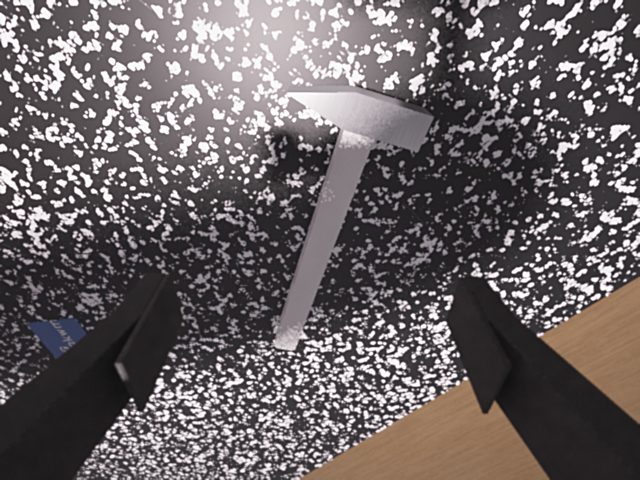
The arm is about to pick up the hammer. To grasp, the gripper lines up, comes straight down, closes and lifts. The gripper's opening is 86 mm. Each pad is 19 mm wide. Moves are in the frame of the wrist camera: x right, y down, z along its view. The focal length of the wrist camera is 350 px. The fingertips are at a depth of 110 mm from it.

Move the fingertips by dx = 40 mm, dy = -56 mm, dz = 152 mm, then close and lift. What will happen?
It's held firmly, and lifts cleanly.

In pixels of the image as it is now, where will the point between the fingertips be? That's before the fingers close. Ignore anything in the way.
(371, 189)

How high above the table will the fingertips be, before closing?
15 mm

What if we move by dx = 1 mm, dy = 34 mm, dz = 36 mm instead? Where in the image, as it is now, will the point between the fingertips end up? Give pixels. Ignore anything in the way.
(318, 365)

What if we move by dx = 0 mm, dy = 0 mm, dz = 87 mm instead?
(317, 272)

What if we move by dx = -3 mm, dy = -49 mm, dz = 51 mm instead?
(310, 174)

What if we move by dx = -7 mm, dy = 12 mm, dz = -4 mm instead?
(293, 341)
